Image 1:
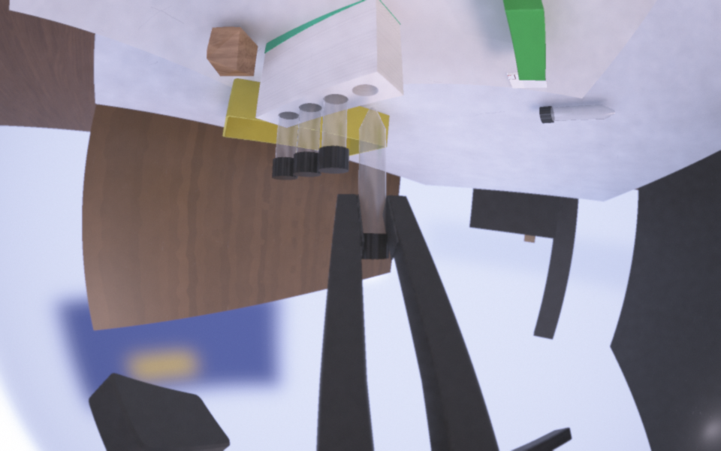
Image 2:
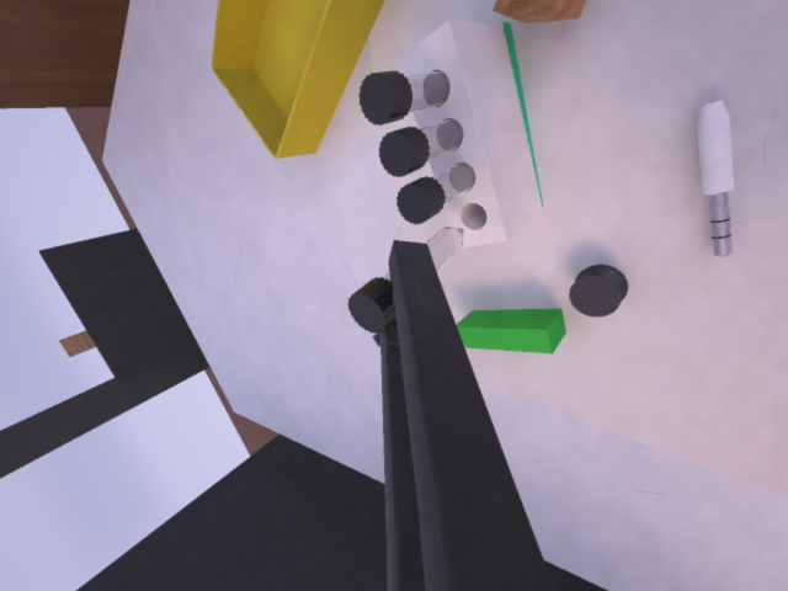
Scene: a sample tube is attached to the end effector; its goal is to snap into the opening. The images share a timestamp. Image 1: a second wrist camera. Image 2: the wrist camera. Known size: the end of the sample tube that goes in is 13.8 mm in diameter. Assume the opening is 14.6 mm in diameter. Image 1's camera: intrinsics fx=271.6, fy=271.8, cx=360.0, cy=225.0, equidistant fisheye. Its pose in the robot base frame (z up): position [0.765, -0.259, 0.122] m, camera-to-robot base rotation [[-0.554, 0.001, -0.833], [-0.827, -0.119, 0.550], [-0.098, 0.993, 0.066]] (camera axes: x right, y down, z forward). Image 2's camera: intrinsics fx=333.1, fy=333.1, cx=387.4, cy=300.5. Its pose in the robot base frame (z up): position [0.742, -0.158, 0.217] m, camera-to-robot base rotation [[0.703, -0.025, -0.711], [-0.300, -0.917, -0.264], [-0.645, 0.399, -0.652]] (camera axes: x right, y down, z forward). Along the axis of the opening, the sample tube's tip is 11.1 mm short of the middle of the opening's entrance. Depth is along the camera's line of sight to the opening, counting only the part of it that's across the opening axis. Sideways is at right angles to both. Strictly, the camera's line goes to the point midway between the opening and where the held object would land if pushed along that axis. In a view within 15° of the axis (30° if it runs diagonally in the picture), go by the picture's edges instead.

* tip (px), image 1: (372, 108)
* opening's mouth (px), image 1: (365, 90)
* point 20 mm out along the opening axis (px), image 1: (364, 123)
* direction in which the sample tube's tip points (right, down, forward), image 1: [0.01, -1.00, 0.04]
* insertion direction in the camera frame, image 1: [0.01, -1.00, -0.01]
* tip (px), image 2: (460, 230)
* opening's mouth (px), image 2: (473, 216)
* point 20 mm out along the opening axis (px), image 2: (454, 230)
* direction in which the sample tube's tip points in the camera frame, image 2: [0.57, -0.51, 0.64]
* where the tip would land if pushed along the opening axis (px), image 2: (470, 223)
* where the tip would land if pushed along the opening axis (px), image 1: (372, 91)

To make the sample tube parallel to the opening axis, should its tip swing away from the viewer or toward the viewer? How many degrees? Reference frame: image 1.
toward, 3°

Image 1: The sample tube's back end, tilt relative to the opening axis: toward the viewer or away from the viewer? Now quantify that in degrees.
toward, 3°

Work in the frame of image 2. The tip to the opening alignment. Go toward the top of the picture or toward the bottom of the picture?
up
